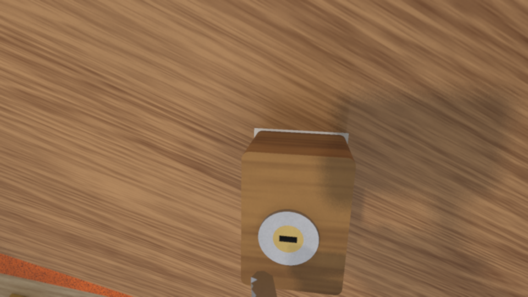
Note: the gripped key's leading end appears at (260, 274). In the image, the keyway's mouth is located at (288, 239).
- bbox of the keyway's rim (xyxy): [278, 235, 297, 243]
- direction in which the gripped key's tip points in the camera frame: [-0.10, -0.19, 0.98]
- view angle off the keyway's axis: 32 deg
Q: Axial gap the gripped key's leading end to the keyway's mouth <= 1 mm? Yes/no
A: no
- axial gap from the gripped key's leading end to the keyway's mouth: 34 mm
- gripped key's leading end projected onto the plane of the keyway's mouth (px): (272, 222)
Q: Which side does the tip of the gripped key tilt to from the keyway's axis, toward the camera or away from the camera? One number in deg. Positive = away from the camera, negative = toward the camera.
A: 7
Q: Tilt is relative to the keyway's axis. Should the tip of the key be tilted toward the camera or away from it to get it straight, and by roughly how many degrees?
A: Toward the camera, 7°
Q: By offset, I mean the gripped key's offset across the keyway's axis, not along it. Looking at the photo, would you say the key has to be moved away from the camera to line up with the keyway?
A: Yes
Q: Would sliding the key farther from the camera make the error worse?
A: No
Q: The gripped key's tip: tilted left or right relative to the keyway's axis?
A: left
